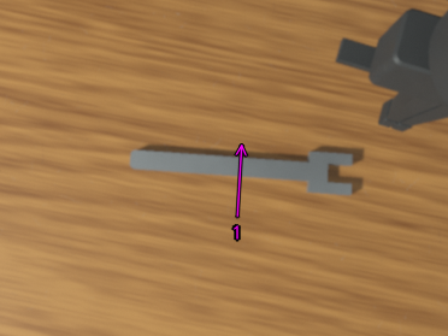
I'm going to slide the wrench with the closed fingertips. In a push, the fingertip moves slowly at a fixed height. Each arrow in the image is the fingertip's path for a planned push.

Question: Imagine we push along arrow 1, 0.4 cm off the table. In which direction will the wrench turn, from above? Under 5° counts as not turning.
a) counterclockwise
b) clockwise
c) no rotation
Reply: b
